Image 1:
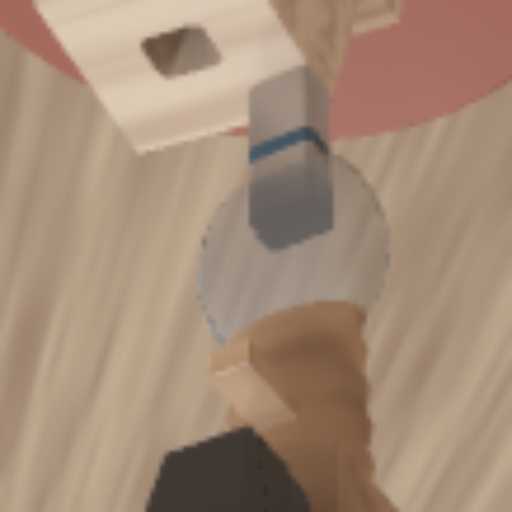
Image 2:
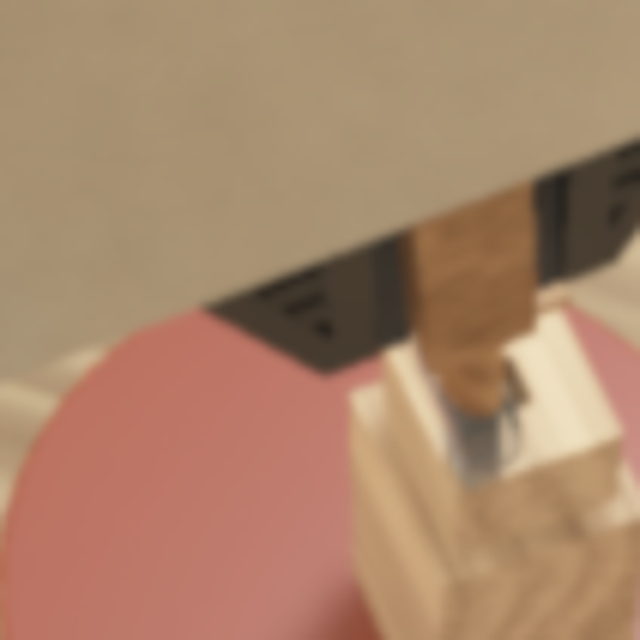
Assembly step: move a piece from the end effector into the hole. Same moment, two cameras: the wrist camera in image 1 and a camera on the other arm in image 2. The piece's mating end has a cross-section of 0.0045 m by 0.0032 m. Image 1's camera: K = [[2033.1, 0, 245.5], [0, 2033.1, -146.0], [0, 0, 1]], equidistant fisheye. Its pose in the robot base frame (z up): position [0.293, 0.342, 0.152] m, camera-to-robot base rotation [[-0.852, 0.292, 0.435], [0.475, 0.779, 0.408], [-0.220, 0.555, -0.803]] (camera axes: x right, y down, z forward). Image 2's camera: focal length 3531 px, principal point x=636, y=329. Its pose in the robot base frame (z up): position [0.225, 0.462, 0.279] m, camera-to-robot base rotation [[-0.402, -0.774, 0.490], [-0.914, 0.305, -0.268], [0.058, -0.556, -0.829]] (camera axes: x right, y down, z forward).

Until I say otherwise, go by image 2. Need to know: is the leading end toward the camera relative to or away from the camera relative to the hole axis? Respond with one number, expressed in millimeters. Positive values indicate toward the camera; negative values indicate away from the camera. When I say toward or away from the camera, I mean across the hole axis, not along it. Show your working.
Image 2: leading end at x=474, y=457, hole at x=502, y=385
Image 1: leading end at x=287, y=91, hole at x=181, y=52
Let g be the gap along the axis, d the offset away from image 2's camera, and s the offset to the right in image 2
s ≈ -1.9 mm
In image 2 it looks -5.4 mm out along the axis: 0.54 g + 0.84 d + 0.01 s = -5.4
In image 1 it looks 7.1 mm across the axis (right is positive): -0.93 d - 0.37 s = 7.1
Solving: g = 0.7 mm, d = -6.9 mm
Answer: 6.9
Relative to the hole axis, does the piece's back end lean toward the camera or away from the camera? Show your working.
Leading end at x=474, y=457
30 mm back along its center line: x=461, y=309
If it were straight, that would be at x=483, y=221
The difference has a component of 82.5 px toward the camera
At about 12.4 px/mm, that's 82.5 / 12.4 = 6.7 mm
Its back end leans asin(6.7 / 30) = 13° that way, so its leading end points away from the camera
Answer: toward
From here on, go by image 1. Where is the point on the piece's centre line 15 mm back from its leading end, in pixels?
x=293, y=267
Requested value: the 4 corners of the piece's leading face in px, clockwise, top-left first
x=244, y=88, x=306, y=61, x=331, y=94, x=268, y=119
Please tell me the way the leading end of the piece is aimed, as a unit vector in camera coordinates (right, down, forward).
[0.00, -0.59, 0.81]
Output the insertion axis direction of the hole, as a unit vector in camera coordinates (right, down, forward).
[0.22, -0.55, 0.80]
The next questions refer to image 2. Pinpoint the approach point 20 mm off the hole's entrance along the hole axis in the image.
x=510, y=231
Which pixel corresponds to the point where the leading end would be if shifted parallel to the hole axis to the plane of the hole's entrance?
x=474, y=462
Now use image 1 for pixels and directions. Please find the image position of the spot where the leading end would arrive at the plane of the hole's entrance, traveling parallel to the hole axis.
x=289, y=84
